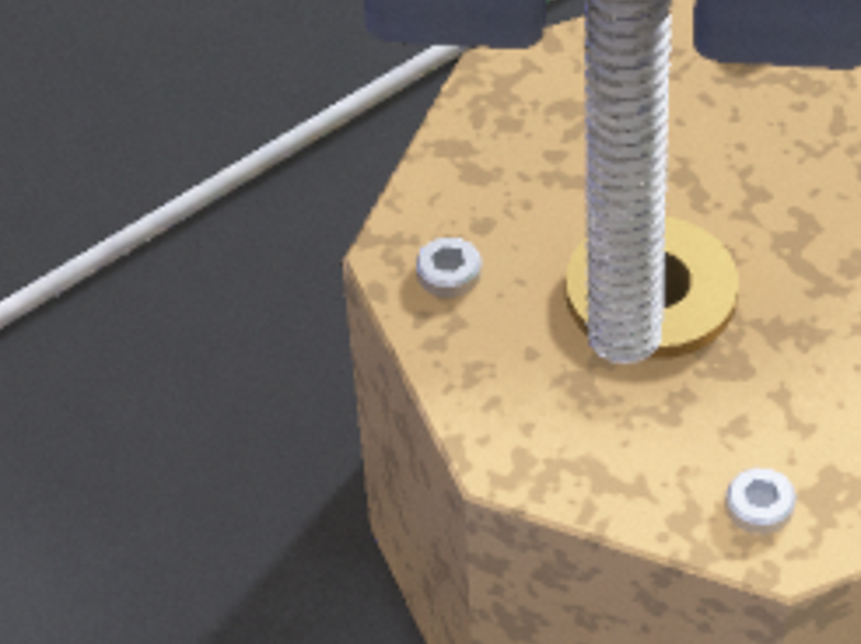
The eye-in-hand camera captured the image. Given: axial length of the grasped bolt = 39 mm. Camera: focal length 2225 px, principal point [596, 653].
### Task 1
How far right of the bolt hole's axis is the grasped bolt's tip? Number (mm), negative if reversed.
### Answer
-1.7

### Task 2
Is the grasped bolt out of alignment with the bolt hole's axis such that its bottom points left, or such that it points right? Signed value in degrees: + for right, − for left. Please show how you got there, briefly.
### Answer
Bottom at [624, 337]
20 mm back along its center line: [626, 106]
If it were straight, that would be at [636, 114]
The difference has a component of 10.5 px left
At about 17.2 px/mm, that's 10.5 / 17.2 = 0.6 mm
Its rear end leans asin(0.6 / 20) = 2° that way, so its bottom points right
So: 2

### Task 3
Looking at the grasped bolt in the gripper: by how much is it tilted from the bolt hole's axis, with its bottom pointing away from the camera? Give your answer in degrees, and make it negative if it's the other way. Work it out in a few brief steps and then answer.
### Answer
Bottom at [624, 337]
20 mm back along its center line: [626, 106]
If it were straight, that would be at [636, 114]
The difference has a component of 8.1 px farther from the camera
At about 12.41 px/mm, that's 8.1 / 12.41 = 0.7 mm
Its rear end leans asin(0.7 / 20) = 2° that way, so its bottom points closer to the camera
So: -2

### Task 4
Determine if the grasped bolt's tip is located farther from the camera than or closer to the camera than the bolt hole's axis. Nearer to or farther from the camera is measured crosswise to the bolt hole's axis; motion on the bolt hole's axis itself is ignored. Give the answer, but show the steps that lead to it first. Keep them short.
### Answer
Bottom at [624, 337], bolt hole at [652, 279]
Gap along the axis ≈ 8.1 mm
Pushed straight in, it lands at [620, 413]
Its miss has a component of 135.7 px closer to the camera
Scale that way ≈ 11.06 px/mm
Offset = 135.7 / 11.06 = 12.3 mm
So: Closer
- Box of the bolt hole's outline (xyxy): [613, 249, 691, 309]
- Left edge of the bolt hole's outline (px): [613, 277]
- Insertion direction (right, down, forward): [-0.02, 0.53, 0.85]
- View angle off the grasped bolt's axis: 42°
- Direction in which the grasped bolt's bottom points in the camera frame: [0.00, 0.56, 0.83]
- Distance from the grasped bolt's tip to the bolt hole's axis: 12.4 mm
